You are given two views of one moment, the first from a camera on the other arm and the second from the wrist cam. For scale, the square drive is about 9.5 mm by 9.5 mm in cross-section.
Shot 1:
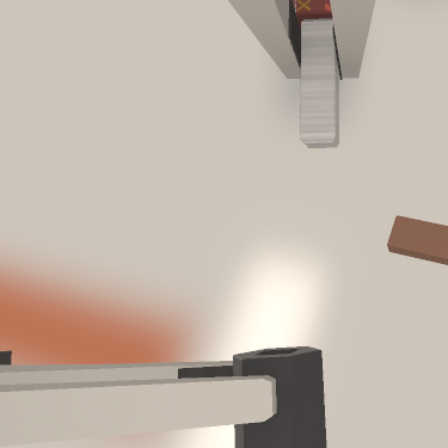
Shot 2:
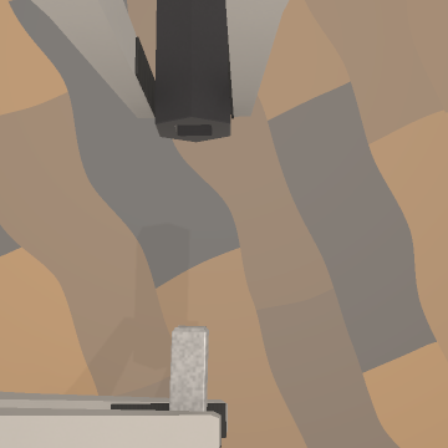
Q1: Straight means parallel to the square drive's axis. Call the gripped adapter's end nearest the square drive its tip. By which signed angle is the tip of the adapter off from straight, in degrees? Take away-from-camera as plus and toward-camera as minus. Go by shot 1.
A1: +2.8°
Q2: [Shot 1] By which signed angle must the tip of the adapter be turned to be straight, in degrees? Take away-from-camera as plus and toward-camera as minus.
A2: -2.8°
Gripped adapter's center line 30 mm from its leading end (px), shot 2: [194, 30]
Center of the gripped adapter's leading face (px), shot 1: [277, 352]
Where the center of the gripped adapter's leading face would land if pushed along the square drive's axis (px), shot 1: [280, 146]
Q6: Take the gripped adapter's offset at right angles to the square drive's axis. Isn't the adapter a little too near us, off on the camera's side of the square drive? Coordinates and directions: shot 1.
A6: No
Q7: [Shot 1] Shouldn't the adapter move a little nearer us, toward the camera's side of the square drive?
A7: Yes
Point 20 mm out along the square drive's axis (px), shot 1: [319, 220]
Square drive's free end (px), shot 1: [320, 145]
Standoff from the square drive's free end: 54 mm
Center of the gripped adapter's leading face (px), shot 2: [194, 130]
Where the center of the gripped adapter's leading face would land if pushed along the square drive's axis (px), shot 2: [187, 329]
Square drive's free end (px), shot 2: [190, 326]
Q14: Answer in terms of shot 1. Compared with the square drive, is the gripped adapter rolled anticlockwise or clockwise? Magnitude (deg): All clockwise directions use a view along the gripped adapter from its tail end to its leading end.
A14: Anticlockwise, 2.3°
